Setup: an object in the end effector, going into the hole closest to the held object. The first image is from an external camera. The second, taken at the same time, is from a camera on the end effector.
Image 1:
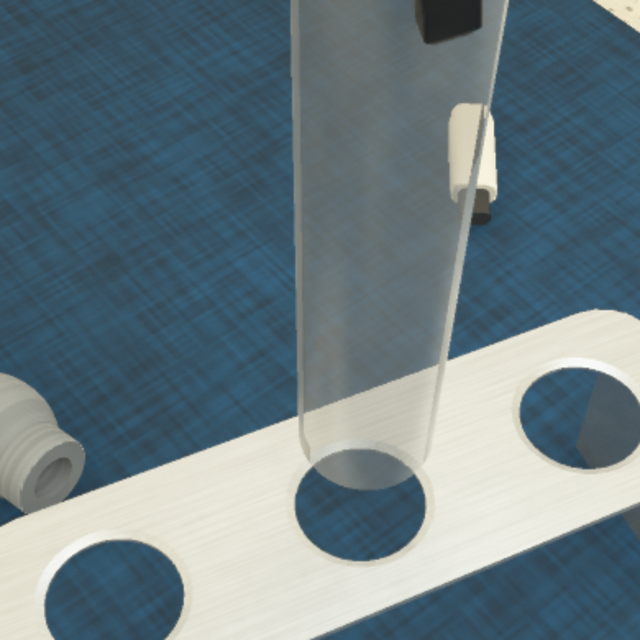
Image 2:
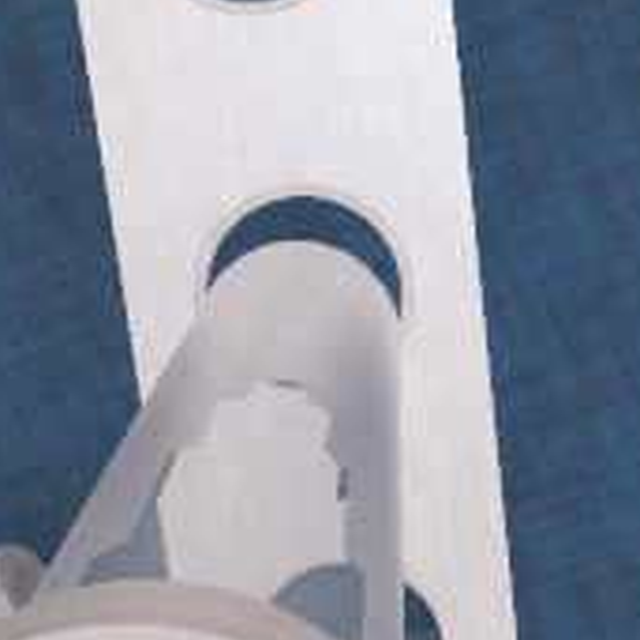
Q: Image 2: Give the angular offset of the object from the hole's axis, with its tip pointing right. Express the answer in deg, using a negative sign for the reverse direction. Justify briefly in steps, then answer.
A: Tip at [297, 341]
50 mm back along its center line: [270, 445]
If it were straight, that would be at [249, 448]
The difference has a component of 20.8 px right
At about 9.32 px/mm, that's 20.8 / 9.32 = 2.2 mm
Its back end leans asin(2.2 / 50) = 3° that way, so its tip points left
=> -3

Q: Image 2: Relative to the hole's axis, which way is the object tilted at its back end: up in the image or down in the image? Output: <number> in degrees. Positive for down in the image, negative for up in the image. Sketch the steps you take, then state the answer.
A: Tip at [297, 341]
50 mm back along its center line: [270, 445]
If it were straight, that would be at [249, 448]
The difference has a component of 4.1 px up in the image
At about 9.0 px/mm, that's 4.1 / 9.0 = 0.5 mm
Its back end leans asin(0.5 / 50) = 1° that way, so its tip points down in the image
=> -1

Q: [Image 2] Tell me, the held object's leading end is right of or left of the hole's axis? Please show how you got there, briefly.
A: Tip at [297, 341], hole at [302, 296]
Gap along the axis ≈ 30.3 mm
Pushed straight in, it lands at [317, 296]
Its miss has a component of 15.3 px right
Scale that way ≈ 6.48 px/mm
Offset = 15.3 / 6.48 = 2.4 mm
=> Right
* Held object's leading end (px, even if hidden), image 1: [366, 434]
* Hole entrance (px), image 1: [360, 500]
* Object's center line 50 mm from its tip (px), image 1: [377, 275]
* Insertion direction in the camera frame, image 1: [-0.02, 0.53, 0.85]
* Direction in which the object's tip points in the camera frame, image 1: [-0.04, 0.49, 0.87]
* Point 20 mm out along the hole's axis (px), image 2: [288, 324]
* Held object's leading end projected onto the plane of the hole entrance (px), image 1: [363, 509]

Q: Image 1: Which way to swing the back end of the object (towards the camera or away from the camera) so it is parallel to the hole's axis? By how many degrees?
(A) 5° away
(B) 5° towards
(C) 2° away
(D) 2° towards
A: C
